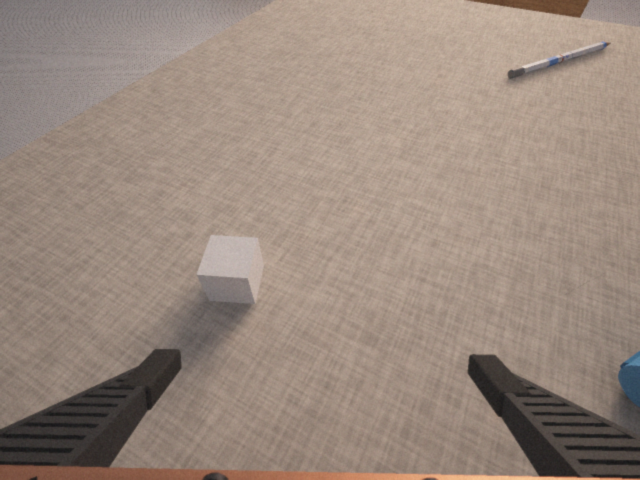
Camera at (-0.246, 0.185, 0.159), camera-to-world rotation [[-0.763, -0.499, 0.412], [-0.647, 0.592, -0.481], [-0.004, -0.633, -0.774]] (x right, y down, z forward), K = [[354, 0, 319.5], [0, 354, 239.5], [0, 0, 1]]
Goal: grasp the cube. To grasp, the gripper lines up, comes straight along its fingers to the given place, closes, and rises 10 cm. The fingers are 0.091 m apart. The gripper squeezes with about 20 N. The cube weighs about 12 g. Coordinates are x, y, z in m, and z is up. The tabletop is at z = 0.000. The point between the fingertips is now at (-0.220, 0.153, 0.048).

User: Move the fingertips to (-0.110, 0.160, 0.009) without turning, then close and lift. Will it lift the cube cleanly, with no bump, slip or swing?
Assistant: No.

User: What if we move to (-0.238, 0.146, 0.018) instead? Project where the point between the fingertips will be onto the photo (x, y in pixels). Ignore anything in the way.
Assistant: (373, 407)

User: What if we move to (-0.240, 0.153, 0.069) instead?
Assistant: (385, 381)

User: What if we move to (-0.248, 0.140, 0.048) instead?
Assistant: (421, 387)

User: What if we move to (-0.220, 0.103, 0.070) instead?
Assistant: (418, 225)
